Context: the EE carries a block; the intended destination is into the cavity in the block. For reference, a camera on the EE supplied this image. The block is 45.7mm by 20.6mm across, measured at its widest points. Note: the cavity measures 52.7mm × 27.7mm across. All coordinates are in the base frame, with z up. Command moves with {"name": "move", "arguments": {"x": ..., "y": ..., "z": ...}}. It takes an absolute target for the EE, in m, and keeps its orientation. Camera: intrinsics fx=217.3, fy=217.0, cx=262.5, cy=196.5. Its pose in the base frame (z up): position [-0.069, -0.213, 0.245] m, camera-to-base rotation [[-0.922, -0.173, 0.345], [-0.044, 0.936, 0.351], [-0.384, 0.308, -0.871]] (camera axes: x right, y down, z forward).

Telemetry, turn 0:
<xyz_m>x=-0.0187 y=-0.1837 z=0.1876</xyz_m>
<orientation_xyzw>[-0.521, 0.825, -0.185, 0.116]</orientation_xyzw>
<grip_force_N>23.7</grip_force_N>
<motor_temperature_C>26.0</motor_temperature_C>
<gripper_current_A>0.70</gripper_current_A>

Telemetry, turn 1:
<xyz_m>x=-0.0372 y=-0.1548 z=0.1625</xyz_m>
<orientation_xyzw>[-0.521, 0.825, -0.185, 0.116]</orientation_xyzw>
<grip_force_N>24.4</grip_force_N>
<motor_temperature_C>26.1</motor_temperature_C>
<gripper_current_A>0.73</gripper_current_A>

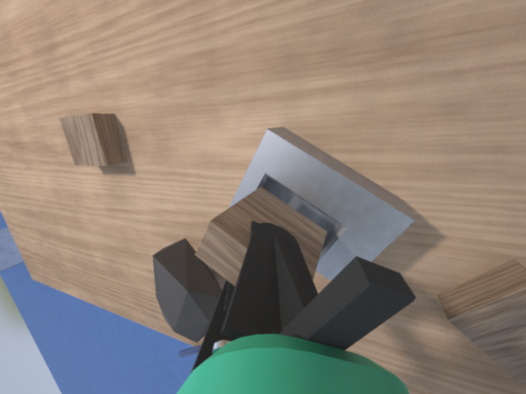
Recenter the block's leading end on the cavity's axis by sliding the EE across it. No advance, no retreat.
{"name": "move", "arguments": {"x": -0.0403, "y": -0.1547, "z": 0.1625}}
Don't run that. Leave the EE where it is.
{"name": "move", "arguments": {"x": -0.0372, "y": -0.1548, "z": 0.1625}}
